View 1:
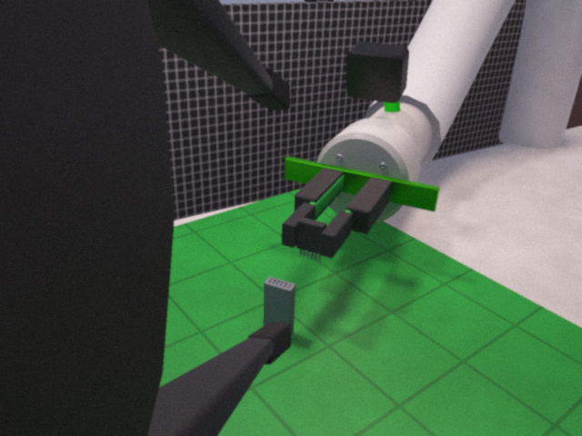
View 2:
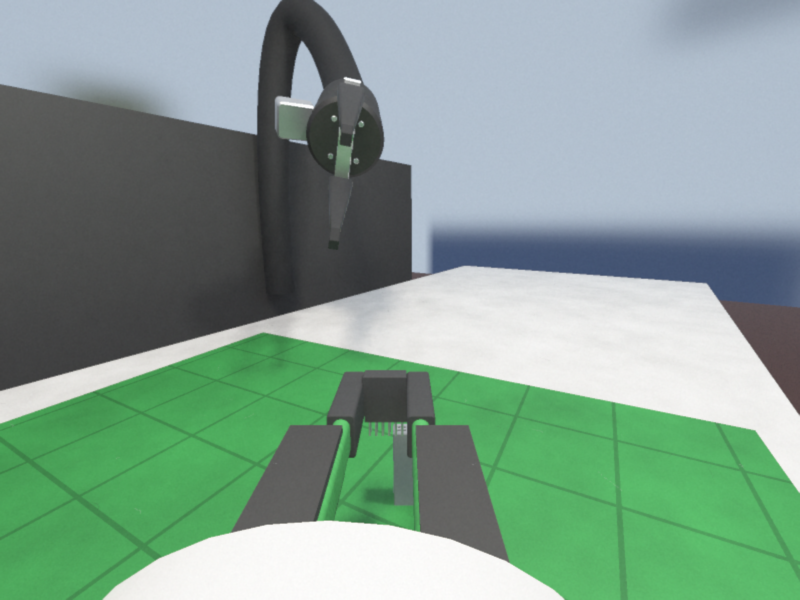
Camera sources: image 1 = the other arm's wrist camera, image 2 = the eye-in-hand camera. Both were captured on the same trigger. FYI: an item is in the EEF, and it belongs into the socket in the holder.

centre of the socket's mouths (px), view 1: (279, 283)
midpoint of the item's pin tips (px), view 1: (309, 258)
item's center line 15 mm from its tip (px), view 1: (311, 237)
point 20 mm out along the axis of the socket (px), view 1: (280, 255)
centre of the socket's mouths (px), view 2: (413, 428)
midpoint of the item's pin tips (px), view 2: (386, 433)
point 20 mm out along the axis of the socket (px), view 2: (412, 387)
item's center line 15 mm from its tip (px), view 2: (385, 399)
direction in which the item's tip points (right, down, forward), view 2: [0.01, 0.97, 0.23]
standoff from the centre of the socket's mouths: 10.2 mm
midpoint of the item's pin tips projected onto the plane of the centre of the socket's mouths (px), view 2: (386, 456)
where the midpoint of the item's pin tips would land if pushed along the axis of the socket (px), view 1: (309, 271)

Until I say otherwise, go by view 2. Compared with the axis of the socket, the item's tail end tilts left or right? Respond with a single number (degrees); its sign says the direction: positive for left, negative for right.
0

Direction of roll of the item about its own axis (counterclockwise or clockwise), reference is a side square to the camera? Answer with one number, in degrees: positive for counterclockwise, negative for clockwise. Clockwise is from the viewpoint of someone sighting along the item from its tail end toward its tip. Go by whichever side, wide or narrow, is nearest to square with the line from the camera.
-4

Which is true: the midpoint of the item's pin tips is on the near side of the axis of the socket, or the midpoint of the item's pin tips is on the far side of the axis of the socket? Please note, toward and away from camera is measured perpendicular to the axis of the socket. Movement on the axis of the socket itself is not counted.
near side

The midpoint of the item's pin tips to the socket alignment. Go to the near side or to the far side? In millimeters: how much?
far side, 19.5 mm

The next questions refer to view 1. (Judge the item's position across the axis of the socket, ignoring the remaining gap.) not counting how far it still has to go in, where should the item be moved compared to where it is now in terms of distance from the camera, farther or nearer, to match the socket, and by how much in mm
nearer, 14.0 mm
